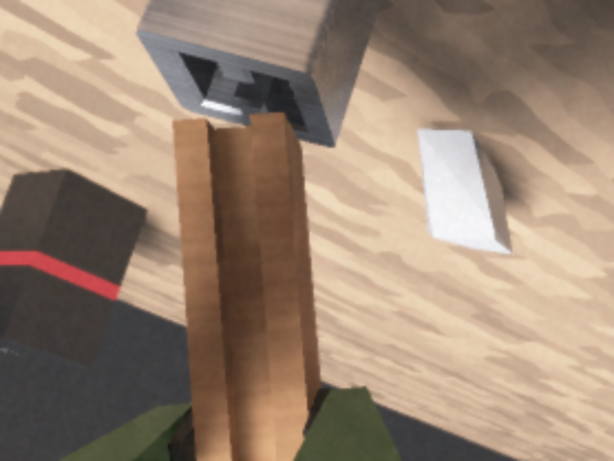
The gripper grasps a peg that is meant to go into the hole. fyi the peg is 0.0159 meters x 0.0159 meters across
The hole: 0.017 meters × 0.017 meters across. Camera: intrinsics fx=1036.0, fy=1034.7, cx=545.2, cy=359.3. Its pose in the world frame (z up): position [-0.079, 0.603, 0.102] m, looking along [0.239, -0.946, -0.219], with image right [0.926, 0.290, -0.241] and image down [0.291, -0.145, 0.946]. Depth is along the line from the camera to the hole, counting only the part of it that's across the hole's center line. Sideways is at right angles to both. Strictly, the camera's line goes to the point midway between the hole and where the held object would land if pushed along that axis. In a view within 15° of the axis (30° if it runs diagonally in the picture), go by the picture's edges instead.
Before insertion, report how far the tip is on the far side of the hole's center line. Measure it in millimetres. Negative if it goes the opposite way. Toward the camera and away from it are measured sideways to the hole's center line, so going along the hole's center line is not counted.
-2.9
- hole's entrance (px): [242, 93]
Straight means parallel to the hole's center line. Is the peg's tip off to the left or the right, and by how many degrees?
The left, 21°
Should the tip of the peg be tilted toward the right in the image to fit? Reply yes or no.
yes
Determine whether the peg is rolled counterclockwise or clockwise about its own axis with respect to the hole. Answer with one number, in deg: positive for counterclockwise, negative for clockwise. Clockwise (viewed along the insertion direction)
-1
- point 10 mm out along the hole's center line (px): [222, 151]
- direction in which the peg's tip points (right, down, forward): [-0.10, -0.99, 0.09]
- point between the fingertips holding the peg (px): [267, 411]
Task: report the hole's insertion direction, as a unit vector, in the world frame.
[0.00, 0.00, -1.00]
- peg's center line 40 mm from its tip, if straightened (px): [155, 382]
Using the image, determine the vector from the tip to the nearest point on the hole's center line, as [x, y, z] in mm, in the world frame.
[-1.9, -2.7, 0.0]
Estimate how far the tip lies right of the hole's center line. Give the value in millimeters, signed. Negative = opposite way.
1.6
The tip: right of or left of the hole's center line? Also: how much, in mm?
right, 1.6 mm
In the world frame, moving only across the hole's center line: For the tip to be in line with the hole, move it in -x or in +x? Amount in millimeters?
-x, 1.9 mm
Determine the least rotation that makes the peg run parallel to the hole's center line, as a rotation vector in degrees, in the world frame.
[-1, -21, 0]
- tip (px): [240, 133]
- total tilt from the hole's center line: 21 degrees
